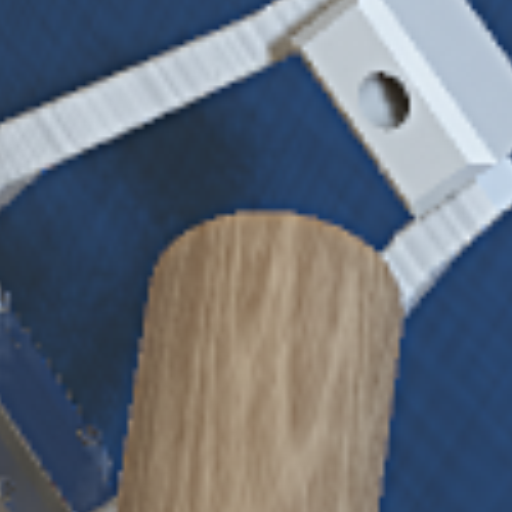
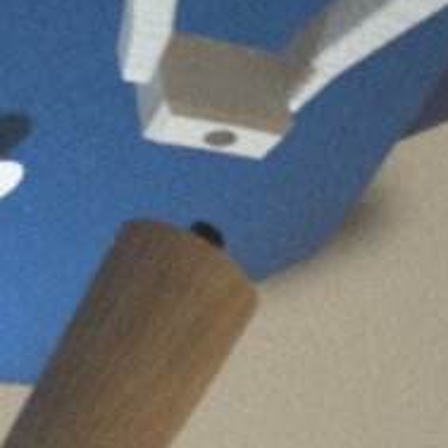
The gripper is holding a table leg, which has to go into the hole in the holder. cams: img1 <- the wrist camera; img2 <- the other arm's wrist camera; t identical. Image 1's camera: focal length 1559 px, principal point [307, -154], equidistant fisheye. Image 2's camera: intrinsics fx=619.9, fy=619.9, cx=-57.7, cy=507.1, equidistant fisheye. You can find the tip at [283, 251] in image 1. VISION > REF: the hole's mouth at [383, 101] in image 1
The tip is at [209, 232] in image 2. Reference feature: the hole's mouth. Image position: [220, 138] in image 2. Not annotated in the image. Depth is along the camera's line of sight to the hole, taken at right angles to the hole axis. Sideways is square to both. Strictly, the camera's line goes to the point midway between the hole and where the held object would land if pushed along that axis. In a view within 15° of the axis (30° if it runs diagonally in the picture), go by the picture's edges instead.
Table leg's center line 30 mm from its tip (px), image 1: [259, 424]
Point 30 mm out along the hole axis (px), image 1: [276, 159]
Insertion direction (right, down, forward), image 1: [0.50, -0.11, 0.86]
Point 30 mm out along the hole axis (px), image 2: [236, 255]
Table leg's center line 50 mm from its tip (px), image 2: [88, 437]
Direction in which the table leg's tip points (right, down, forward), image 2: [0.52, -0.84, -0.12]
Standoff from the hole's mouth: 29 mm
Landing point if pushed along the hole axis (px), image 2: [193, 114]
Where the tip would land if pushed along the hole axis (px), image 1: [384, 186]
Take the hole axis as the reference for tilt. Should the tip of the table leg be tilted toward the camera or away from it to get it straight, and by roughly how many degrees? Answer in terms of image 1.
Toward the camera, 7°
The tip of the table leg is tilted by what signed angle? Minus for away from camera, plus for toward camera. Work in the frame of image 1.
-7°
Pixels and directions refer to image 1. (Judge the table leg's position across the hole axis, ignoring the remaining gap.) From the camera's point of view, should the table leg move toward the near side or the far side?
Toward the near side.
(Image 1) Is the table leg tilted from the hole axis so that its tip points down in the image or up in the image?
Up
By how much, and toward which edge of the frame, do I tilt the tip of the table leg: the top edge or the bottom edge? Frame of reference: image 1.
31° toward the bottom edge
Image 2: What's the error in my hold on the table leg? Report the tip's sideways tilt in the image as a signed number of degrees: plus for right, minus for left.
30°
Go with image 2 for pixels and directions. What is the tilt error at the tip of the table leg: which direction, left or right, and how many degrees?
Right, 30°
